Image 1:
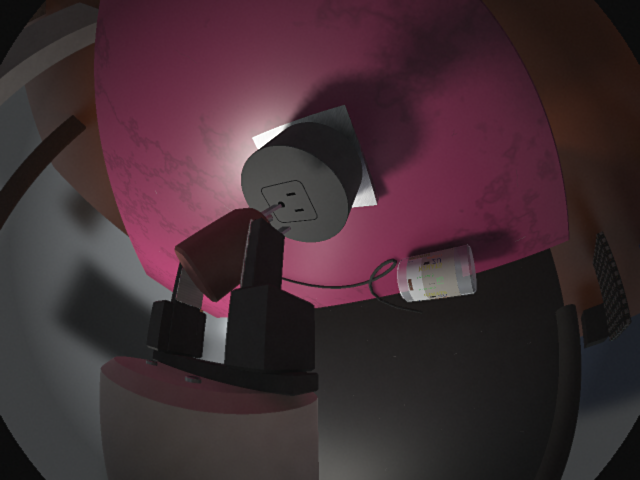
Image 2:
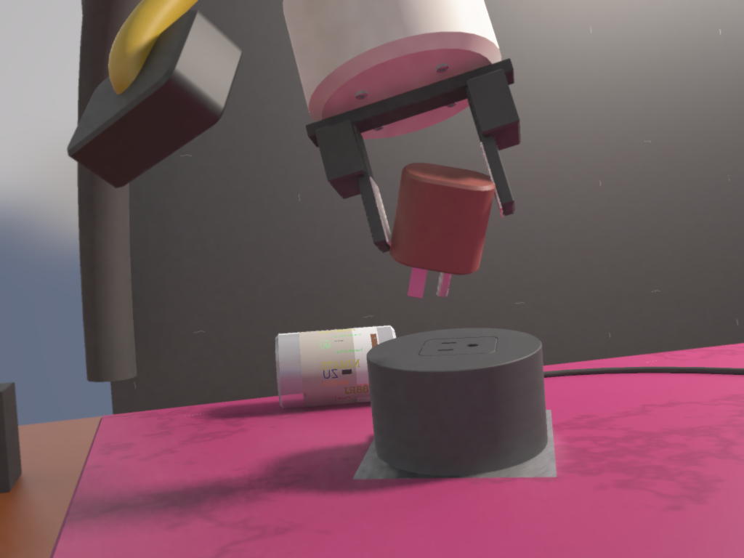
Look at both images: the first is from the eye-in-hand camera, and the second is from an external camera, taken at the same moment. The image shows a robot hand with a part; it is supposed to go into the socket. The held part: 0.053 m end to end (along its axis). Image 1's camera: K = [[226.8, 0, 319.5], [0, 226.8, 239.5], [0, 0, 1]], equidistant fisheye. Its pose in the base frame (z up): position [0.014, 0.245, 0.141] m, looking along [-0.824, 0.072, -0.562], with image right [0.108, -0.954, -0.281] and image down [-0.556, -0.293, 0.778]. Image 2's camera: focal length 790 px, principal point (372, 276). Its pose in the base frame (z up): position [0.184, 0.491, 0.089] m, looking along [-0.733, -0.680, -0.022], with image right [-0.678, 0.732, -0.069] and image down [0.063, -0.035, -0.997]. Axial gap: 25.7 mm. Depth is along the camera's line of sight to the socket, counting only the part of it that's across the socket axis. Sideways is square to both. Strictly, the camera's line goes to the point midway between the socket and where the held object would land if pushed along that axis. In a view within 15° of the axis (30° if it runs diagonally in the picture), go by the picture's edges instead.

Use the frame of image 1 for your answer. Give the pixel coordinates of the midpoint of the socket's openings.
(288, 203)
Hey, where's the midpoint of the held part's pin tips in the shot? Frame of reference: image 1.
(276, 216)
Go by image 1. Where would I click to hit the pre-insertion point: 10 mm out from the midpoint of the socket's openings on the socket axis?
(281, 213)
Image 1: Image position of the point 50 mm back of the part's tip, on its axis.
(196, 271)
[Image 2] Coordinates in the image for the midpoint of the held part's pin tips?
(427, 293)
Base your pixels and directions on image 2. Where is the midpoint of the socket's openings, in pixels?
(458, 345)
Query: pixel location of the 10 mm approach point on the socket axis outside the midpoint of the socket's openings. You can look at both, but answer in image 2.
(457, 323)
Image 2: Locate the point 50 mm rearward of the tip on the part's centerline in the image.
(448, 180)
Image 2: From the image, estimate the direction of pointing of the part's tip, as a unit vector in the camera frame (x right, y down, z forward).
[-0.13, 0.91, 0.39]
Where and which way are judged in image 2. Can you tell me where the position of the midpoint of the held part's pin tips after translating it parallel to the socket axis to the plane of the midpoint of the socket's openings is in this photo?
(432, 351)
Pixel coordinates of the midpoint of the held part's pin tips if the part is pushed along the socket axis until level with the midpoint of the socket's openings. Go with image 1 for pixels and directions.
(296, 189)
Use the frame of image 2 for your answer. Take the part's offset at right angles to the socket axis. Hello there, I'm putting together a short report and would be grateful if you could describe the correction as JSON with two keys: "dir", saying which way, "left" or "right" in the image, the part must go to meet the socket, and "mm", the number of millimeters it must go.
{"dir": "right", "mm": 11.4}
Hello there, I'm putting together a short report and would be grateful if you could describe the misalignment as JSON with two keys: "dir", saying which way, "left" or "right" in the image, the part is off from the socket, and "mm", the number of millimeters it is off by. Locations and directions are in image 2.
{"dir": "left", "mm": 11.4}
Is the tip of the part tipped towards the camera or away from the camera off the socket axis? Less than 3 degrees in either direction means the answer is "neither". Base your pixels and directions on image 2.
Away
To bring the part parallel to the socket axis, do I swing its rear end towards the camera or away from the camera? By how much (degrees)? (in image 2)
Away, 14 degrees
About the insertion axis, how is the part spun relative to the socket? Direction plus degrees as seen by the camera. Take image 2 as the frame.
CCW 4°
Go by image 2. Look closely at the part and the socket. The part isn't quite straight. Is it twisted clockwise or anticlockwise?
anticlockwise
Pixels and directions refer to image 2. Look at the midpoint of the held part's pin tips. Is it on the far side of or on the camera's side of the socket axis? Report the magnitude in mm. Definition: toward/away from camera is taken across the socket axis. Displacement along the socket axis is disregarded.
Camera's side, 7.3 mm
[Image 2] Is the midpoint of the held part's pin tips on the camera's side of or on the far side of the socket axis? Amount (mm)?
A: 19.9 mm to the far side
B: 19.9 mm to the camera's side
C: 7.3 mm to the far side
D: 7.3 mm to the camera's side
D
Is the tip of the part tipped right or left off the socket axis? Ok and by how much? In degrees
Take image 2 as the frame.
Left, 14 degrees
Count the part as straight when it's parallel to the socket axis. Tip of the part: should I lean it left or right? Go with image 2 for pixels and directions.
Right.
